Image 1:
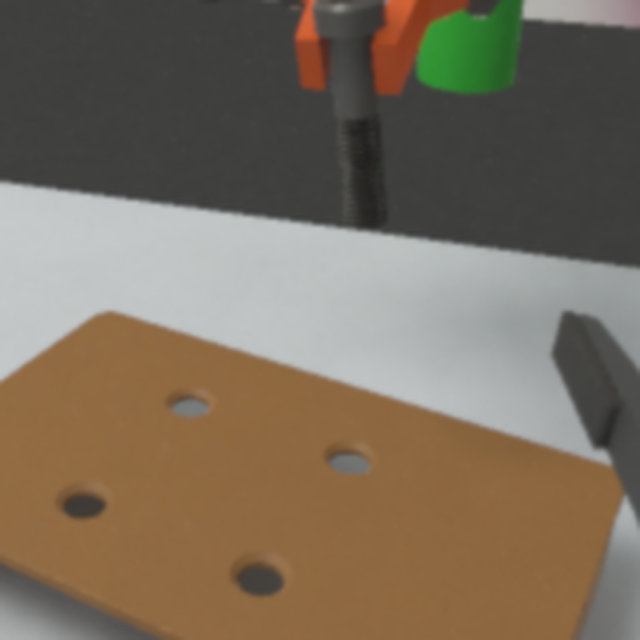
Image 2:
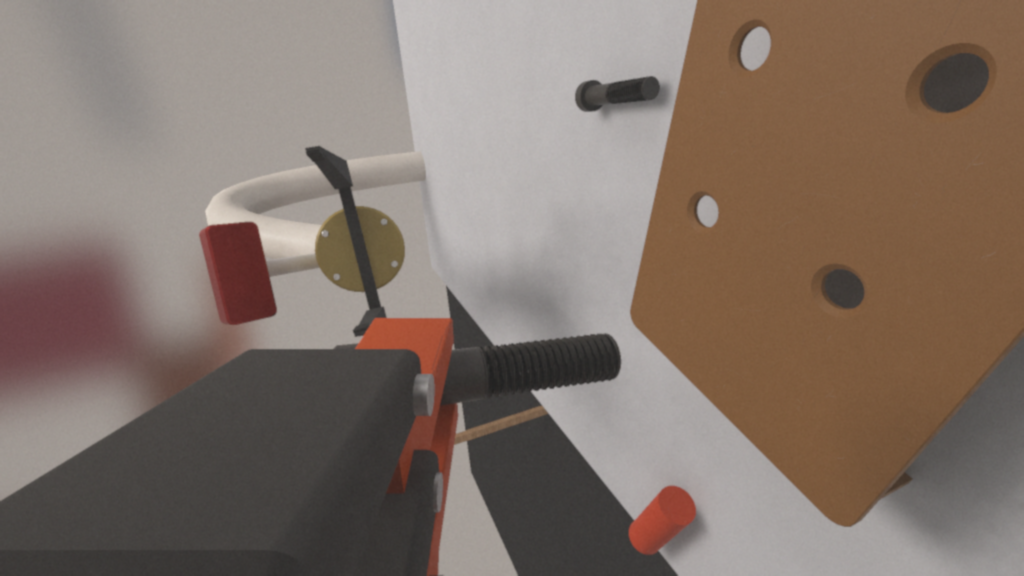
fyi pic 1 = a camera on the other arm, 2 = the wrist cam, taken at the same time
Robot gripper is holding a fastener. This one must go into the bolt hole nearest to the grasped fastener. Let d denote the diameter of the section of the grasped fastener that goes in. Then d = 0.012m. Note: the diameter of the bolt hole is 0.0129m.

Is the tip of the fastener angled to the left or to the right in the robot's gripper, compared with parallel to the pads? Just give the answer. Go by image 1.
Right
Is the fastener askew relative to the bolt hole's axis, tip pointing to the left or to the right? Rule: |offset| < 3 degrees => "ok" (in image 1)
Right
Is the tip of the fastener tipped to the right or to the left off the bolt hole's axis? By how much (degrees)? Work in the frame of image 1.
8 degrees right
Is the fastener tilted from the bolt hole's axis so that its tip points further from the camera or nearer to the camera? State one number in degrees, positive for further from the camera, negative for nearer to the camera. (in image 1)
3
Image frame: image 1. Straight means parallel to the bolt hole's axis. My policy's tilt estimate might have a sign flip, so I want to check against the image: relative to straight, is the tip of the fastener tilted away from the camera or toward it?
The tip is tilted away from the camera.
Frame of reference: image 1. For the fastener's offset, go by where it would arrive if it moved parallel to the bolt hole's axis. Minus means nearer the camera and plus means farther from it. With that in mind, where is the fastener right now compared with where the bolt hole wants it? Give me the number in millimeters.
-1.8 mm
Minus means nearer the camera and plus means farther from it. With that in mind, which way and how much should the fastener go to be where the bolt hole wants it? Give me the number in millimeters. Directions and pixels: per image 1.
+1.8 mm
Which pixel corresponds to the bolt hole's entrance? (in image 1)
(350, 457)
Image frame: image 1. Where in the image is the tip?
(366, 223)
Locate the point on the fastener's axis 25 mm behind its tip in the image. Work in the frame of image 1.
(359, 140)
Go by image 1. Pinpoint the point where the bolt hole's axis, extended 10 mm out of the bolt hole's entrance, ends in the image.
(352, 430)
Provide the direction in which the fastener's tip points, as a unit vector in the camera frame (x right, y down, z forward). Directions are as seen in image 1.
[0.13, 0.90, 0.42]
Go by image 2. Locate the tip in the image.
(609, 356)
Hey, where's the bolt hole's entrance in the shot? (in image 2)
(837, 290)
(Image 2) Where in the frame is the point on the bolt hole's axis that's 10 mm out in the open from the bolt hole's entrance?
(815, 297)
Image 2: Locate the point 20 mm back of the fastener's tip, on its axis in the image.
(534, 365)
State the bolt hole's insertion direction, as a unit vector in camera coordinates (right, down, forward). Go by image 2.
[0.92, -0.21, 0.33]
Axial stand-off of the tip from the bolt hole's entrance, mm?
81.1 mm
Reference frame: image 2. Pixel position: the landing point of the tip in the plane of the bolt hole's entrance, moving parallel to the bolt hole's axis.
(831, 288)
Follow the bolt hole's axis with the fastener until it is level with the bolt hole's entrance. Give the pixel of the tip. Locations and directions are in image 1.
(349, 460)
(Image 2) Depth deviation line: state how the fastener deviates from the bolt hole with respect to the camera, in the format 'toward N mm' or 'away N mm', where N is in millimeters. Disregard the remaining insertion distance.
away 1.4 mm
